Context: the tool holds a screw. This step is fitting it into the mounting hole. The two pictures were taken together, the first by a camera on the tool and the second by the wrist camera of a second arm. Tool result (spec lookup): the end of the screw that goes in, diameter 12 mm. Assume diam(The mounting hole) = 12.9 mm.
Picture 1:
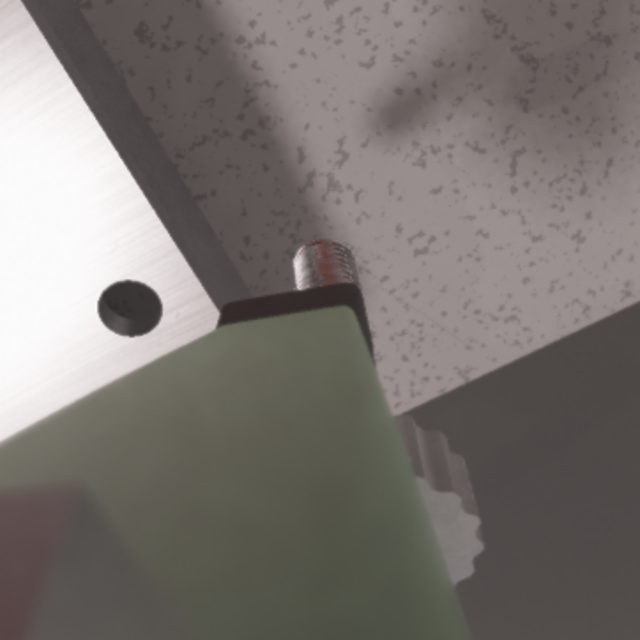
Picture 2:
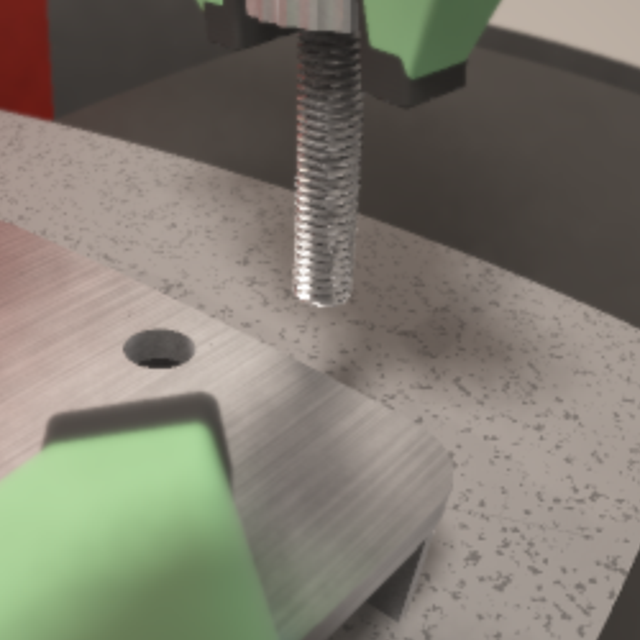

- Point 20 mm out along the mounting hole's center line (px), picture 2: [159, 248]
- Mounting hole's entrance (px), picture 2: [159, 348]

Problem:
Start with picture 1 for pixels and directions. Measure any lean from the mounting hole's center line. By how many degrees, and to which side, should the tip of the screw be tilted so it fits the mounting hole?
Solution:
4° to the left

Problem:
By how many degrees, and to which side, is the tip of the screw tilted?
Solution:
4° to the right
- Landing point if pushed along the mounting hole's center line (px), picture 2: [322, 295]
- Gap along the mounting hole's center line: 0.06 cm
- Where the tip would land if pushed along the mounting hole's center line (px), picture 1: [325, 263]
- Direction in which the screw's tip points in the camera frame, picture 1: [-0.04, -0.68, 0.73]
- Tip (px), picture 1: [325, 264]
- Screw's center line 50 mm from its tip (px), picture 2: [331, 50]
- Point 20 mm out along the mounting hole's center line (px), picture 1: [115, 371]
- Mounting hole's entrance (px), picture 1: [129, 309]
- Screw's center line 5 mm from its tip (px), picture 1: [327, 278]

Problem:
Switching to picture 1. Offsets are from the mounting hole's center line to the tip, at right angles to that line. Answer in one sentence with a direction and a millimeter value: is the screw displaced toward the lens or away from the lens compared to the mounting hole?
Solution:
It is displaced 9.8 mm toward the lens.

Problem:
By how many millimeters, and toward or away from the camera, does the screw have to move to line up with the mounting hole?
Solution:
9.8 mm away from the camera.
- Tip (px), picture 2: [322, 292]

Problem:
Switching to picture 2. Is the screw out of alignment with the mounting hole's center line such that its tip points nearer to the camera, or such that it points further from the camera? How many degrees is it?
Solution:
Further, 3 degrees

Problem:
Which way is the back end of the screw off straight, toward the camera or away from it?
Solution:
Toward the camera, by 3°.
